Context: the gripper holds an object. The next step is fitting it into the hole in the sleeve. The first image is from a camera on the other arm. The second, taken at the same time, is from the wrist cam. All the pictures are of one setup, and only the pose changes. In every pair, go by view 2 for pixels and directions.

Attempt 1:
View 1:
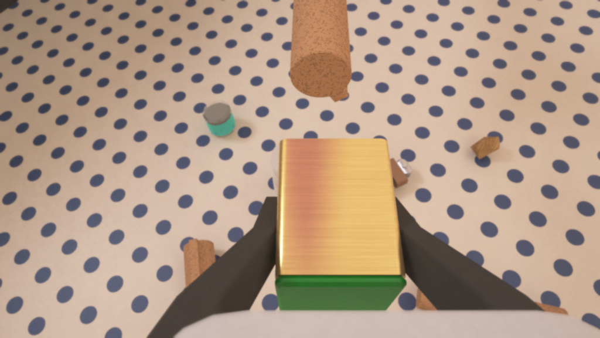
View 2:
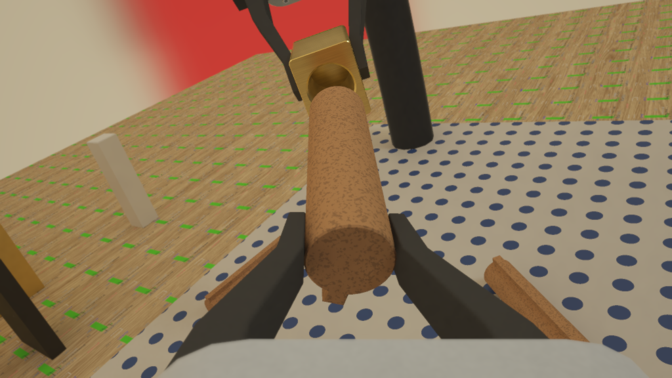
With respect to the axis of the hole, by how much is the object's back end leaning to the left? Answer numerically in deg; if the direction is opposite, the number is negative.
0

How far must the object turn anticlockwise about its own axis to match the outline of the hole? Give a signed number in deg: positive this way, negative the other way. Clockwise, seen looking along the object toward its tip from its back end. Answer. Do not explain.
+35

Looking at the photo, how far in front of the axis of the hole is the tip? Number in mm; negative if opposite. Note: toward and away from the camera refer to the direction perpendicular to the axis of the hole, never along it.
+2.2
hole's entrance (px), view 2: (331, 87)
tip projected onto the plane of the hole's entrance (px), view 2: (333, 83)

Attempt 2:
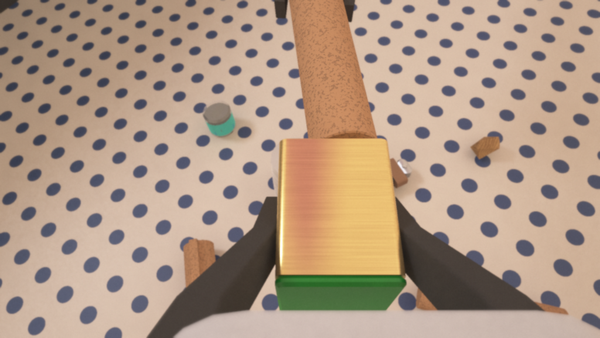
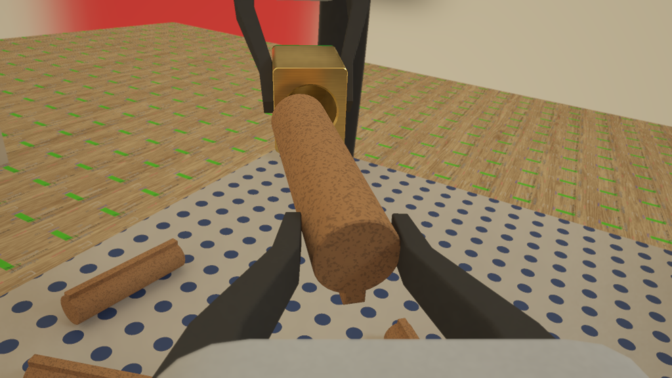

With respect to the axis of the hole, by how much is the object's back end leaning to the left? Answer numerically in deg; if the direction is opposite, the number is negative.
-6

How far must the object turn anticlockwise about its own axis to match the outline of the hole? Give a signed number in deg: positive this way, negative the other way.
0
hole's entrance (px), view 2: (310, 112)
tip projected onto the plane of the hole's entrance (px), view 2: (297, 113)

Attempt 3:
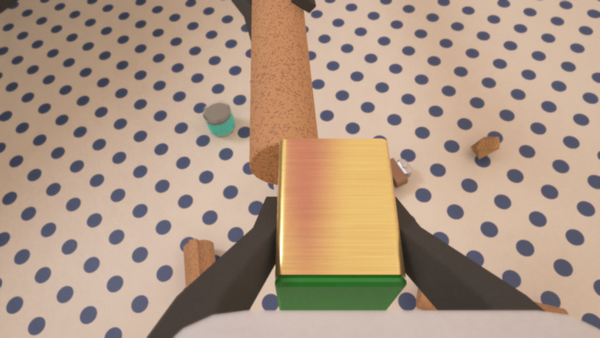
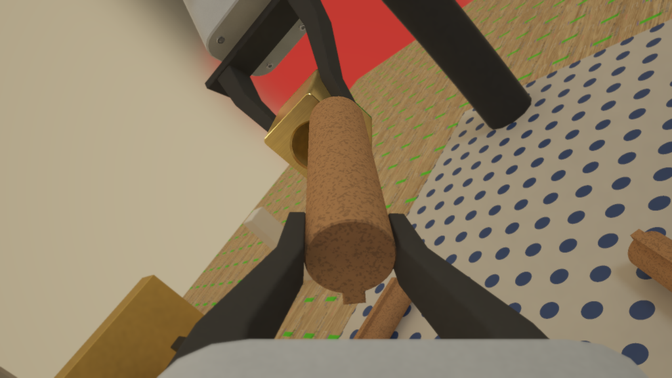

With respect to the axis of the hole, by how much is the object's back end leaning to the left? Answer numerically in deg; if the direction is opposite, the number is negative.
-6

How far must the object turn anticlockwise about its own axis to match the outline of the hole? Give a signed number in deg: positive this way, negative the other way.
+42

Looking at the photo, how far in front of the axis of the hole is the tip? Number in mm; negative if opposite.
+15.2
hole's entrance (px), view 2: (317, 146)
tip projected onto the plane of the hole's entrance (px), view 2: (336, 121)
